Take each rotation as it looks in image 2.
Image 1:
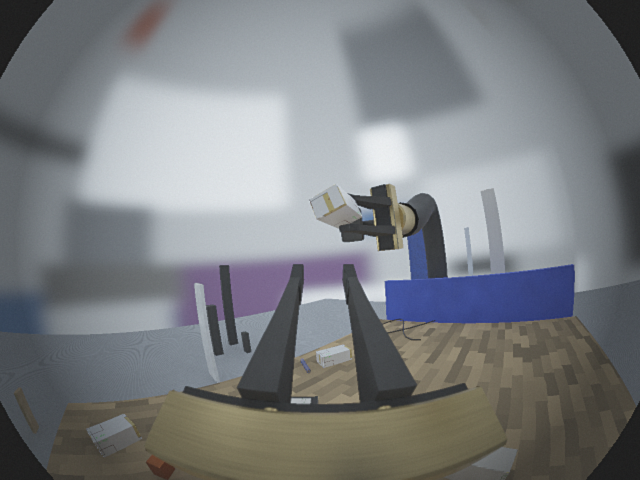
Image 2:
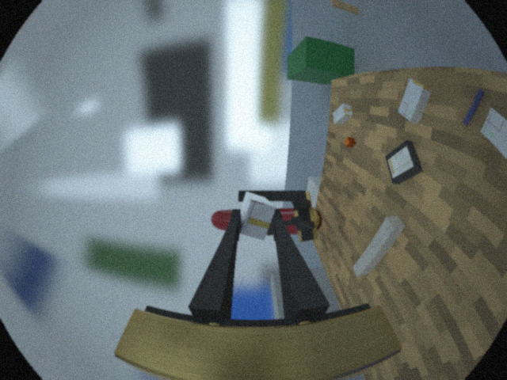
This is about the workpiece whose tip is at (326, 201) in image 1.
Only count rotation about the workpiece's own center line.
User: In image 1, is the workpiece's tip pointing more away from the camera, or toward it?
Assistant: Toward

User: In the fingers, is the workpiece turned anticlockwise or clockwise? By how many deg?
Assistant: Clockwise, 18.9°
